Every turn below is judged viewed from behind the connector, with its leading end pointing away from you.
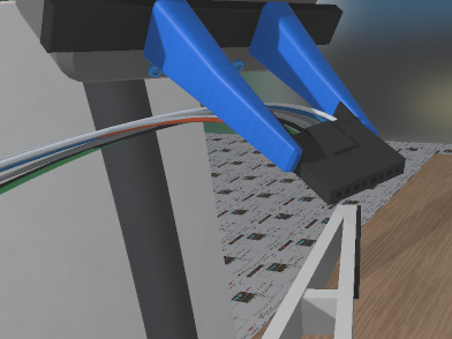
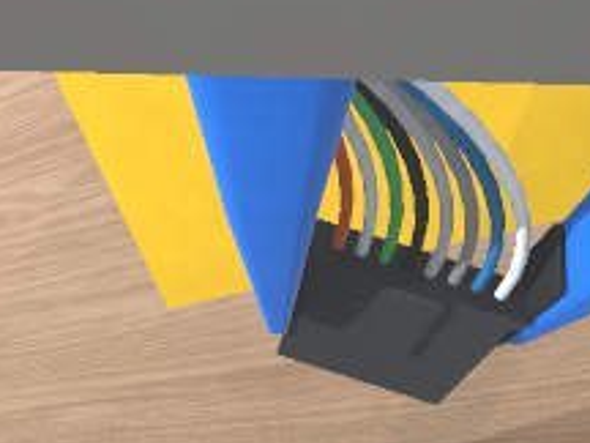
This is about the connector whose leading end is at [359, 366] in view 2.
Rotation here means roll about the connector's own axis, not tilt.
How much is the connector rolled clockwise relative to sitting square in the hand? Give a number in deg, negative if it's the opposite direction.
14

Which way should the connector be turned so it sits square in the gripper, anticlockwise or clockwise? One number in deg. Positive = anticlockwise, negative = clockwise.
14
